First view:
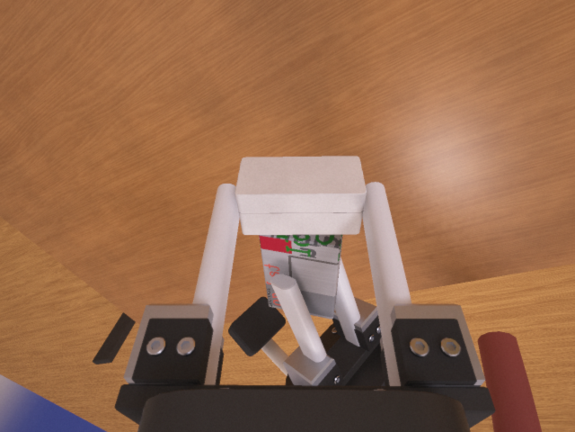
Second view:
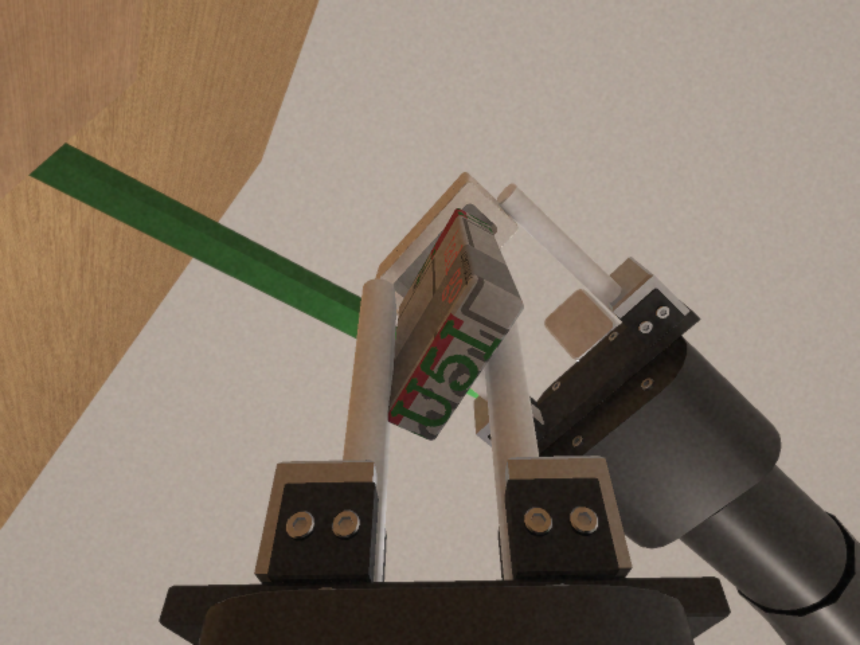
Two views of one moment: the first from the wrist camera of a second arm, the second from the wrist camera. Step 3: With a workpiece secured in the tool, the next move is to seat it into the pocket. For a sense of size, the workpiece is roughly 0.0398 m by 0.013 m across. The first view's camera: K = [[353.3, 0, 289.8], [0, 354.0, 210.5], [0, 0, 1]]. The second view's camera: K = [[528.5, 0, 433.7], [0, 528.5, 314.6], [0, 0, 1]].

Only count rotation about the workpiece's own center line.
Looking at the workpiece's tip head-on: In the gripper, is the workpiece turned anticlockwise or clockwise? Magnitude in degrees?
anticlockwise, 30 degrees
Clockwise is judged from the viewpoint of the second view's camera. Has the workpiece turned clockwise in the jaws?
yes
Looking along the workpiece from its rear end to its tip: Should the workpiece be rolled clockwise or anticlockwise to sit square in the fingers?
anticlockwise
